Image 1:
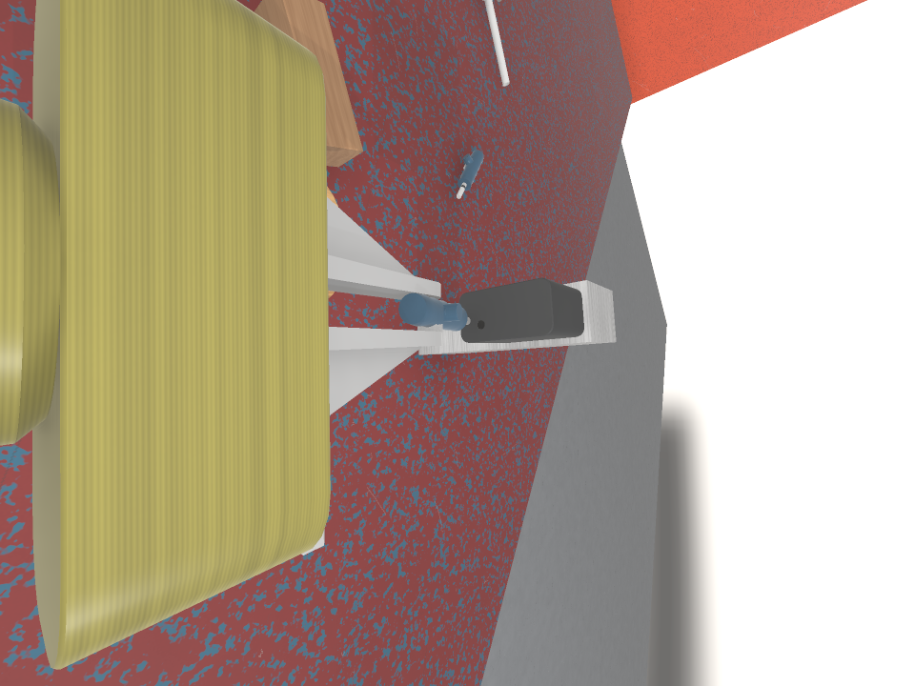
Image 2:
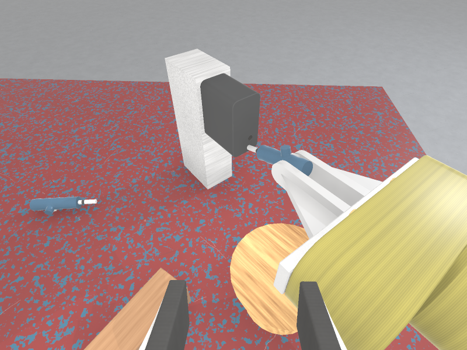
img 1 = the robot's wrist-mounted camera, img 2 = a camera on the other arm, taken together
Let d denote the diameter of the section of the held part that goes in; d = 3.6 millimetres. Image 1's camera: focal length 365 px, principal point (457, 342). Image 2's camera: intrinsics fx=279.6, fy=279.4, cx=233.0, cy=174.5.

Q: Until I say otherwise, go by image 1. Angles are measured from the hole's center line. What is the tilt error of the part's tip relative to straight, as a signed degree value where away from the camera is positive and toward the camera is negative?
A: +17°
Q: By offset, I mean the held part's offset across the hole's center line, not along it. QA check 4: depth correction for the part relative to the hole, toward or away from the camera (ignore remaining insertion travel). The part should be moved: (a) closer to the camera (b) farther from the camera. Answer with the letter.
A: a
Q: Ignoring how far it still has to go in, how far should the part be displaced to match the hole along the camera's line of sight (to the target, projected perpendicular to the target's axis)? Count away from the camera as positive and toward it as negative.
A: -6.8 mm
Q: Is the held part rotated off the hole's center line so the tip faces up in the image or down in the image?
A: down
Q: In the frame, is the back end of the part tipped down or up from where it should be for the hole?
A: up
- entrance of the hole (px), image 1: (480, 324)
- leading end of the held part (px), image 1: (466, 320)
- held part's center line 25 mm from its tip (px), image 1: (445, 316)
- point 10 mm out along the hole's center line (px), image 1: (467, 323)
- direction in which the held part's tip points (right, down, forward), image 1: [0.35, 0.02, 0.94]
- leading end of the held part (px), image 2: (248, 147)
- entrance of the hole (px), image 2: (250, 137)
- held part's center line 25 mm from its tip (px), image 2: (273, 156)
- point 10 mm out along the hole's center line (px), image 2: (260, 144)
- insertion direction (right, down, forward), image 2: [-0.62, -0.55, 0.56]
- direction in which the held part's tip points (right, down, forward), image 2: [-0.59, -0.31, 0.74]
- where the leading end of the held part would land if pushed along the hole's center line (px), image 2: (247, 146)
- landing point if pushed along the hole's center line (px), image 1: (468, 321)
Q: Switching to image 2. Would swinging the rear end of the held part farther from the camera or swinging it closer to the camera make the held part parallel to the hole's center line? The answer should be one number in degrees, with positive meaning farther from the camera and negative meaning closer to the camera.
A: +13
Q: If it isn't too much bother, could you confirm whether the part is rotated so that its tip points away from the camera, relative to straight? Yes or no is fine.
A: Yes
